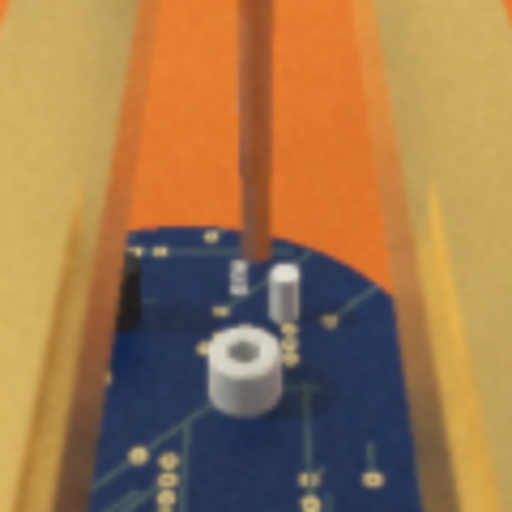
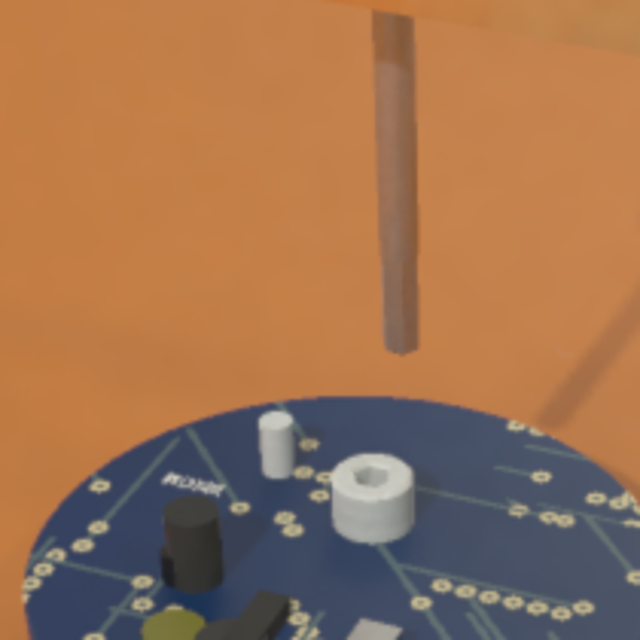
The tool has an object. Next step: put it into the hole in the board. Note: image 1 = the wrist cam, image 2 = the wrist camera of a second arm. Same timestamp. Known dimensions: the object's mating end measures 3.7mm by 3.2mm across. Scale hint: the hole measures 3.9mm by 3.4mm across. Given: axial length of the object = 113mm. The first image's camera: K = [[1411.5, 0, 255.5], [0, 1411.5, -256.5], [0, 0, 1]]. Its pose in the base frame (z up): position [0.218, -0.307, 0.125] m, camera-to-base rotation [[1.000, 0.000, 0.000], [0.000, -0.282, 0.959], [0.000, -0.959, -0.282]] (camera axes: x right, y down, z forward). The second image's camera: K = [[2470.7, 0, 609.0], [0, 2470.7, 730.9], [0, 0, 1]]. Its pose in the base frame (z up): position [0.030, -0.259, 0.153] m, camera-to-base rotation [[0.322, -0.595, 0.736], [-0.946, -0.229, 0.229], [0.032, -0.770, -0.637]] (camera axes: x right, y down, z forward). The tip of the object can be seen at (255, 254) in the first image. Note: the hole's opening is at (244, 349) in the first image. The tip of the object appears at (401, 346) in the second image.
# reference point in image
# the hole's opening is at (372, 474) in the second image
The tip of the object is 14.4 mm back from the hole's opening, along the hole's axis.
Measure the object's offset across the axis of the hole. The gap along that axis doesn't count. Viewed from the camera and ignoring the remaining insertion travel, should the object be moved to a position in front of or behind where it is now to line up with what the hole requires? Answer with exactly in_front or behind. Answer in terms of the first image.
behind
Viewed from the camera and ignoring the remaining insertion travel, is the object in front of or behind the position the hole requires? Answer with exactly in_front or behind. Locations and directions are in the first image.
in_front
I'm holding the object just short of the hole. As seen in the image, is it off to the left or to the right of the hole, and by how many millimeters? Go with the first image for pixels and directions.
To the right, 1.2 mm
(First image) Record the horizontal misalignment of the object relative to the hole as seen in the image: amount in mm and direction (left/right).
1.2 mm right
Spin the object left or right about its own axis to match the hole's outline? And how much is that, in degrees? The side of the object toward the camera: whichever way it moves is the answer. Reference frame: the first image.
Can't tell exactly from this view: probably between 16° left and 13° right. I'd look again from closer, or from another side.
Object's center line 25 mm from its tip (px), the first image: (255, 43)
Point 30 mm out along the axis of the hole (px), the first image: (244, 110)
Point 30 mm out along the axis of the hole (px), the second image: (362, 197)
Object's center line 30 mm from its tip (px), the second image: (394, 47)
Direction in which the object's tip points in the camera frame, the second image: [-0.03, 0.77, 0.64]
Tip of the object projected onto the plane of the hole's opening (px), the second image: (404, 473)
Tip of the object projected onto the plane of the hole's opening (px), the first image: (255, 367)
